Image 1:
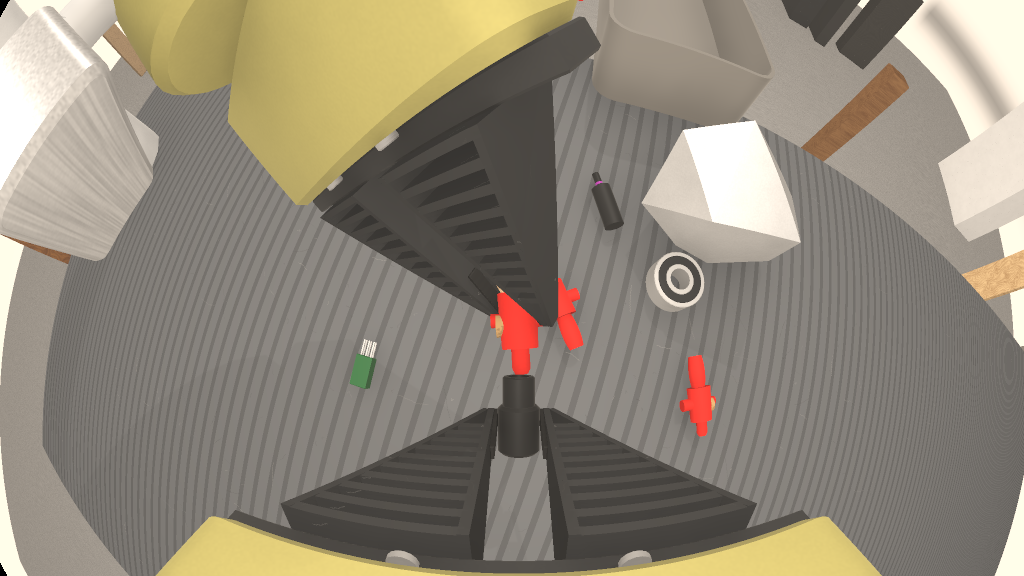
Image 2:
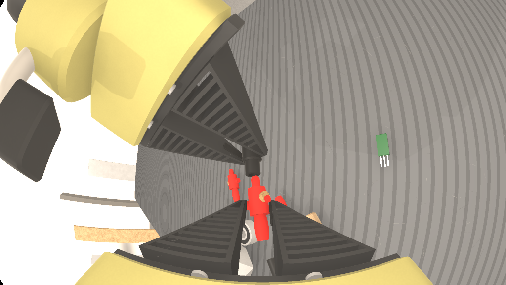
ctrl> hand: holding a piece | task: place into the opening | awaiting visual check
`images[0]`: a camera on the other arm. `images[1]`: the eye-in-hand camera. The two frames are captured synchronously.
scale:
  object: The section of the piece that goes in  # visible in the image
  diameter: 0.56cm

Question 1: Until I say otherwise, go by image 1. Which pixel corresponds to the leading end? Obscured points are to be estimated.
(521, 373)

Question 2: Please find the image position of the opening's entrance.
(518, 376)

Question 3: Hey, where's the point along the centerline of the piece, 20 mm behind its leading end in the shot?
(517, 308)

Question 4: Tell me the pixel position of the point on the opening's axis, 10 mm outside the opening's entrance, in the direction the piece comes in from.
(518, 343)

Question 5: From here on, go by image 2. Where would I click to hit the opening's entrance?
(253, 174)

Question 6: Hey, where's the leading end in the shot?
(254, 176)

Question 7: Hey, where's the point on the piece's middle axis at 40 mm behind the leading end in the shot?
(263, 239)

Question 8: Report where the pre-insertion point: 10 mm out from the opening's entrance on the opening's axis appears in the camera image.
(254, 190)

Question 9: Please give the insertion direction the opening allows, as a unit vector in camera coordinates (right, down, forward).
[-0.07, -0.88, 0.46]

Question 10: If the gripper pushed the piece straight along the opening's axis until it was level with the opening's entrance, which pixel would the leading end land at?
(254, 175)

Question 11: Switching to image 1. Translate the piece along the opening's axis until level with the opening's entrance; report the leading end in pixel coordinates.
(521, 375)

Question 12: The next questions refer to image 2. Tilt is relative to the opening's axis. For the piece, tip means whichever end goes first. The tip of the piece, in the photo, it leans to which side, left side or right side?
left

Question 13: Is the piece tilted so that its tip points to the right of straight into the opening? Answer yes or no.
no

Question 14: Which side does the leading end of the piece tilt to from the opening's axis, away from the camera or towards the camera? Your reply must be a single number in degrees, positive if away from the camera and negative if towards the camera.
1

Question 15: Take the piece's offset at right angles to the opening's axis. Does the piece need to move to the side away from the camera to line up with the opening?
No

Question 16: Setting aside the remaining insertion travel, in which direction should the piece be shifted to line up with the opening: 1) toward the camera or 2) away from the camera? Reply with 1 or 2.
1
